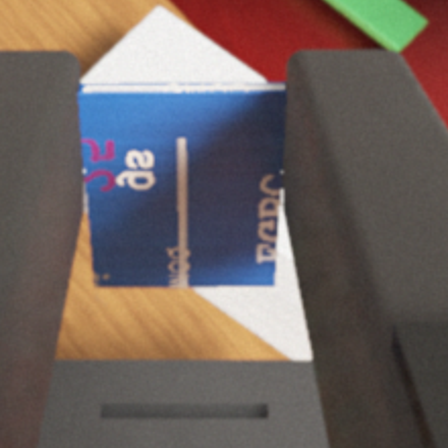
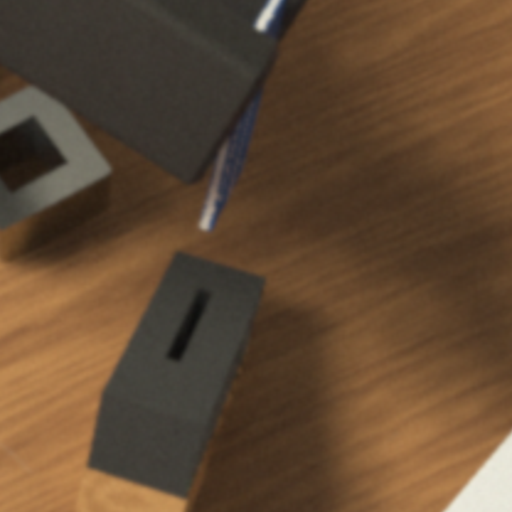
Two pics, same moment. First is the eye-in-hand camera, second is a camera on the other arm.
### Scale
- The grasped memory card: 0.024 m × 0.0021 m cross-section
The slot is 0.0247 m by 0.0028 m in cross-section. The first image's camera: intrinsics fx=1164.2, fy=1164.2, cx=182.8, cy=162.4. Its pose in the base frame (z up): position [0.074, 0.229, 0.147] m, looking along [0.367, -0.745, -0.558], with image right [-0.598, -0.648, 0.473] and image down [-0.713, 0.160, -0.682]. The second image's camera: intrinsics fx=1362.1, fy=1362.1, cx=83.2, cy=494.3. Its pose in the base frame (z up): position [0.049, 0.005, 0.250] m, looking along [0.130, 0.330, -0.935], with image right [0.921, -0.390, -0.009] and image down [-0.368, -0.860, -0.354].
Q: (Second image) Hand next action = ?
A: It's lined up and straight, so push it straight in.
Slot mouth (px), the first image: (184, 411)
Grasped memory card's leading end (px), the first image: (184, 283)
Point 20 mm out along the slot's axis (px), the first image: (184, 317)
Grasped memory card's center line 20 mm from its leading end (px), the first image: (183, 167)
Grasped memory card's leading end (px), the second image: (221, 198)
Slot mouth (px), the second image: (189, 323)
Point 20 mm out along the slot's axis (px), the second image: (213, 230)
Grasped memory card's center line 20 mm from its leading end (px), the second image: (248, 89)
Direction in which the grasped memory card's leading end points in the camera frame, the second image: [-0.15, 0.73, 0.66]
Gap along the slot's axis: 26.5 mm
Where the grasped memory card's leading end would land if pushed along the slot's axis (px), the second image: (190, 324)
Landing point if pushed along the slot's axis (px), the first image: (184, 410)
